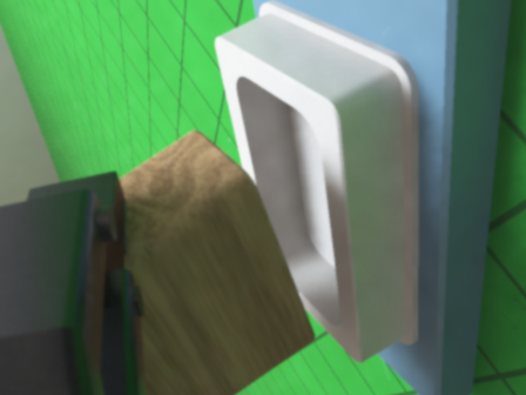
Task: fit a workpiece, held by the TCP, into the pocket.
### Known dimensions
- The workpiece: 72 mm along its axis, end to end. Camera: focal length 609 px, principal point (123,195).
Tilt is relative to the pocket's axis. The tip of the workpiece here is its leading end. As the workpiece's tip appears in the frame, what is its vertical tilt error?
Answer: Tip tilted up
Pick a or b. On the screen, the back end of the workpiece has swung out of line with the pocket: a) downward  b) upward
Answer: a
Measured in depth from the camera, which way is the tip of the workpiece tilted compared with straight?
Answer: Toward the camera
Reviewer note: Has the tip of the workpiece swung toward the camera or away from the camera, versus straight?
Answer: The tip has swung 5.5° toward the camera.
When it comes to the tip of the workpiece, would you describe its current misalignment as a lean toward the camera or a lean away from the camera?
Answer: Toward
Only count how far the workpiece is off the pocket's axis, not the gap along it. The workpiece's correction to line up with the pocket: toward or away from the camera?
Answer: Away
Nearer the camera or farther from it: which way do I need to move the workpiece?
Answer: Farther from it.
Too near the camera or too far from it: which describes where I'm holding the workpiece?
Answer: Too near the camera.
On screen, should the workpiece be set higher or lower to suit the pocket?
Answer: higher
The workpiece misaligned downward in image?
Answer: Yes
